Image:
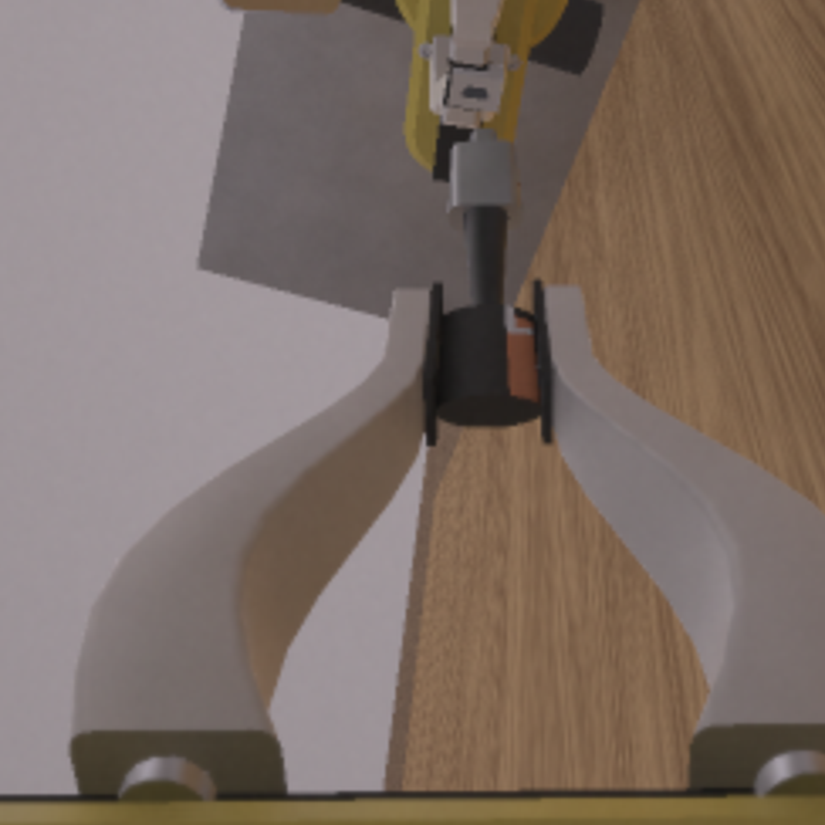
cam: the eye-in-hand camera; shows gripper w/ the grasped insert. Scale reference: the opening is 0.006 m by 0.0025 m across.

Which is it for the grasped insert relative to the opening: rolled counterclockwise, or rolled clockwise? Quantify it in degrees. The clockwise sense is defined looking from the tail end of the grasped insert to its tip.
Unclear from this view: somewhere between 3° clockwise and 29° counterclockwise. A closer look or another angle would help.

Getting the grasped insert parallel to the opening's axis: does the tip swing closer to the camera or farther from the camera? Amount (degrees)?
1° farther

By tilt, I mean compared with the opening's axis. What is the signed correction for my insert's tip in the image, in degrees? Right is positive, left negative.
2°

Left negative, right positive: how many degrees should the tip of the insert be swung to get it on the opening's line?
2°

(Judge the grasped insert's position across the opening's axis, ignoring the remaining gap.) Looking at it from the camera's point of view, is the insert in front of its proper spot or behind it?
behind

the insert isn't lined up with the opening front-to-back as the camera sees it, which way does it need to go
forward, toward the camera

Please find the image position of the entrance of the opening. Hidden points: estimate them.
(475, 92)

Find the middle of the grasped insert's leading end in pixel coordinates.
(483, 133)

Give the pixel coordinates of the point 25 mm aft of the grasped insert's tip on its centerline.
(484, 187)

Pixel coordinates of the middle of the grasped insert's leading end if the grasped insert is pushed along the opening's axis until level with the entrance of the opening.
(486, 100)
